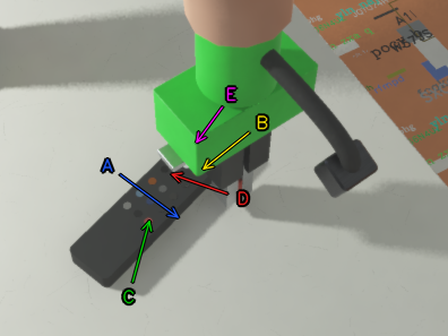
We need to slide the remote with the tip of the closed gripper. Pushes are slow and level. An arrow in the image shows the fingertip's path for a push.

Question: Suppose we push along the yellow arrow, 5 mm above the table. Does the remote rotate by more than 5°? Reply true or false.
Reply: false
